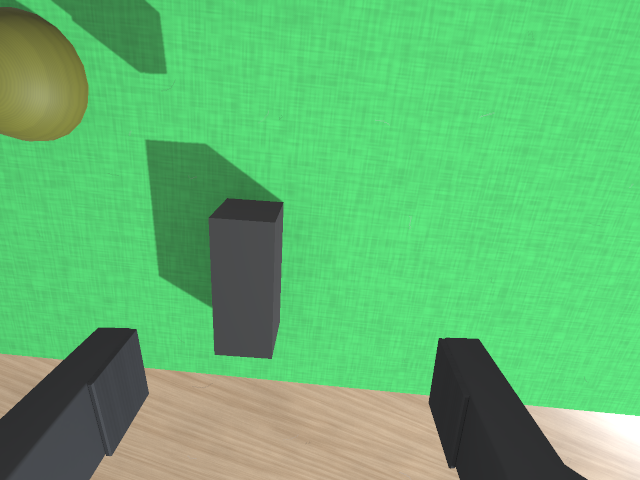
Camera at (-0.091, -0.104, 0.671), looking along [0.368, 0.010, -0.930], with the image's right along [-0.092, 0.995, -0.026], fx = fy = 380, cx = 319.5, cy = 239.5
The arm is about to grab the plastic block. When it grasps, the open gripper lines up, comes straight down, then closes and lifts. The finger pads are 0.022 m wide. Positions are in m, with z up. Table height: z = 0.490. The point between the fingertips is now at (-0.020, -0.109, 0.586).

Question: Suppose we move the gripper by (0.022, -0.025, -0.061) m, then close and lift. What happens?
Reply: The fingers miss it, and close on air.

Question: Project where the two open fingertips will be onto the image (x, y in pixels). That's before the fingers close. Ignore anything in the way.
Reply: (153, 305) and (332, 310)

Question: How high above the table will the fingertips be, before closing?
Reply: 0.035 m

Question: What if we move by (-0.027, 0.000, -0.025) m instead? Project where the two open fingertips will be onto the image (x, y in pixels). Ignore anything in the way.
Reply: (174, 239) and (429, 246)

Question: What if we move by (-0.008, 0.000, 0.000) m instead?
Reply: (141, 337) and (439, 346)
